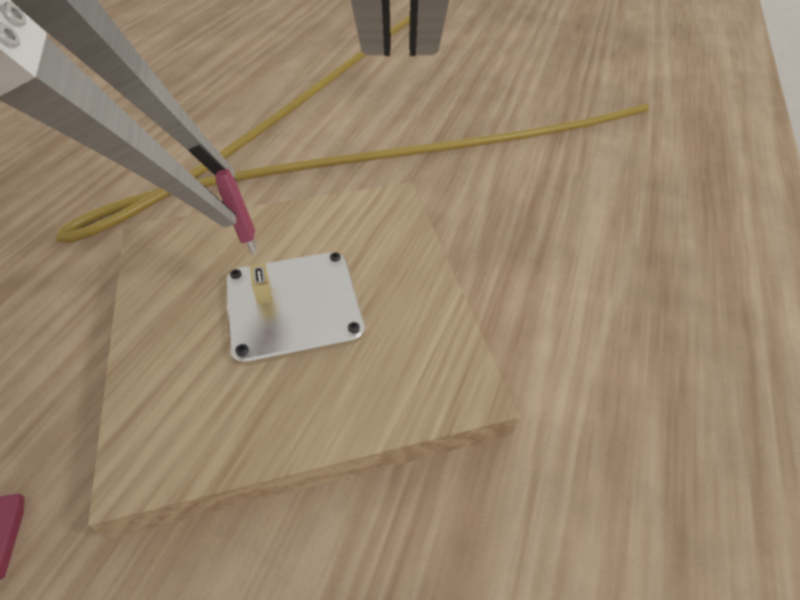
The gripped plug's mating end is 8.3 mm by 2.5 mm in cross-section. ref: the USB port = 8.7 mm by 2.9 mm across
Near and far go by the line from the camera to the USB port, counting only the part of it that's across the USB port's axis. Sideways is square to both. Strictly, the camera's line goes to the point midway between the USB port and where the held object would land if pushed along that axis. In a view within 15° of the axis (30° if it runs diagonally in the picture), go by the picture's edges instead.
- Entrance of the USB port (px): (259, 274)
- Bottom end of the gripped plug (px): (254, 250)
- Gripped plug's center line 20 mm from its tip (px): (237, 209)
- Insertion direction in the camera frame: [-0.03, 0.64, 0.77]
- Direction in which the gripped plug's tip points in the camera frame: [0.21, 0.82, 0.53]
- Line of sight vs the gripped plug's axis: 69°
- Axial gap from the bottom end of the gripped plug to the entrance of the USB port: 12.9 mm
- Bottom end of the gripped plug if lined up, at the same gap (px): (253, 255)
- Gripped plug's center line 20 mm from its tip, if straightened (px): (244, 216)
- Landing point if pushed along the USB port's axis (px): (259, 270)

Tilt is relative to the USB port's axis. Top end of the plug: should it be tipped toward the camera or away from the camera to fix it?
toward

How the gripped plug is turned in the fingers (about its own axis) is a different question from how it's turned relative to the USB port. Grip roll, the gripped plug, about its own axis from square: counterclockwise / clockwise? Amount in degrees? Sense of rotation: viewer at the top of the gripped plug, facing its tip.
6° counterclockwise

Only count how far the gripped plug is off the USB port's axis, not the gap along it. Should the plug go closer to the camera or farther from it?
Closer

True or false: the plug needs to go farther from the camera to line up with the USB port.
False

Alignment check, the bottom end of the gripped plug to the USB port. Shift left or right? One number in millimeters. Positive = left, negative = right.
0.9

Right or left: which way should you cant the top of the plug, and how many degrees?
Right, 6 degrees

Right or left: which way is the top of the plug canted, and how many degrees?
Left, 6 degrees
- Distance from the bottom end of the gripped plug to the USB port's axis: 2.8 mm
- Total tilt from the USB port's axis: 22°
